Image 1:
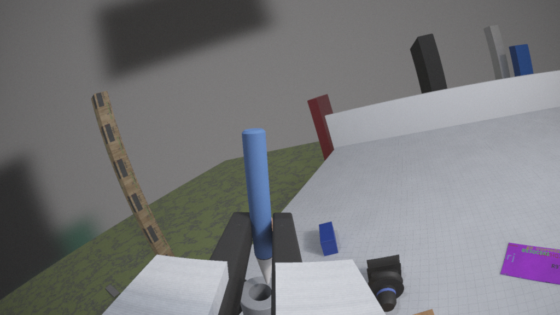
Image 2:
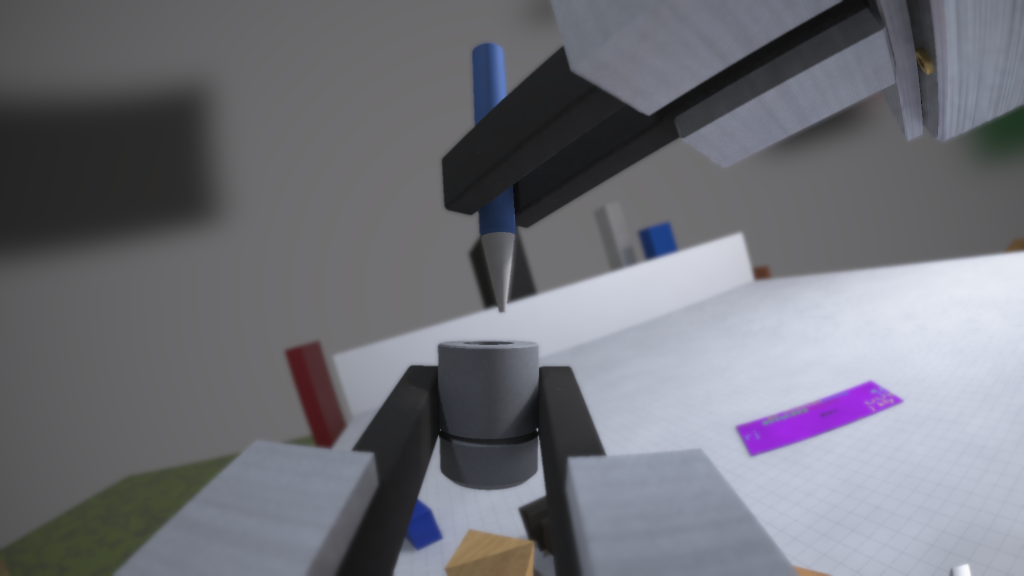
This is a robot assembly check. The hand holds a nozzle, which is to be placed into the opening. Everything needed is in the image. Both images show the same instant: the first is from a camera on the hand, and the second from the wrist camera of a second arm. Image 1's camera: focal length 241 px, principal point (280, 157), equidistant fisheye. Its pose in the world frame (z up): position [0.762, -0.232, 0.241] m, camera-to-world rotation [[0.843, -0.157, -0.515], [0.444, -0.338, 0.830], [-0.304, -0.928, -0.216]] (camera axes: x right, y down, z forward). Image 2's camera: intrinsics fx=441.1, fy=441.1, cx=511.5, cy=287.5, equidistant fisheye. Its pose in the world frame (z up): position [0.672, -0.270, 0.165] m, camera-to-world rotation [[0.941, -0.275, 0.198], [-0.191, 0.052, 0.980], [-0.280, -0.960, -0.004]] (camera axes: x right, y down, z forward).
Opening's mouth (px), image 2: (488, 343)
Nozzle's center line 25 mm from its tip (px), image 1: (263, 244)
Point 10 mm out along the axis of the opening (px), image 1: (258, 280)
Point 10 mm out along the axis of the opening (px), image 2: (488, 300)
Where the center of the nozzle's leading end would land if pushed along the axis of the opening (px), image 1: (268, 291)
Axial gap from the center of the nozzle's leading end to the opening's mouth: 7.3 mm
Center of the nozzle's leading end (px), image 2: (502, 312)

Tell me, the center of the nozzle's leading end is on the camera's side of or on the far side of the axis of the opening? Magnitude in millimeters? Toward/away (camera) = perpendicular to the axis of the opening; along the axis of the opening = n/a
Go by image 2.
3.1 mm to the far side
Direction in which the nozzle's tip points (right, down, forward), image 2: [0.06, 0.99, -0.14]
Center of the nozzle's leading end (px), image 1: (267, 282)

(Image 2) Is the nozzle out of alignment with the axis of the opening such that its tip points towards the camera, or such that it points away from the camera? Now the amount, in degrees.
5 degrees towards

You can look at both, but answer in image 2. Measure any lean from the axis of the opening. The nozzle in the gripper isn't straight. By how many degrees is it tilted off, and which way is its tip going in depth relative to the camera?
5°, tip toward the camera
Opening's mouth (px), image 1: (260, 292)
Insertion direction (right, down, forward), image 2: [0.00, 1.00, -0.06]
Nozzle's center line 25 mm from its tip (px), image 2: (496, 214)
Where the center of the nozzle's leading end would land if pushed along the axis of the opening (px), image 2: (502, 342)

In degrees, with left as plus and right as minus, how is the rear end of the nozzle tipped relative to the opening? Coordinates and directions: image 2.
+4°

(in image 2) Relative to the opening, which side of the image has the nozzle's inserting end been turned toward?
Right

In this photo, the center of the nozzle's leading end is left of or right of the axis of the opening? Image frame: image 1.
Right

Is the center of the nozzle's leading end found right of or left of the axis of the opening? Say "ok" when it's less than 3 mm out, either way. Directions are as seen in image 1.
Right
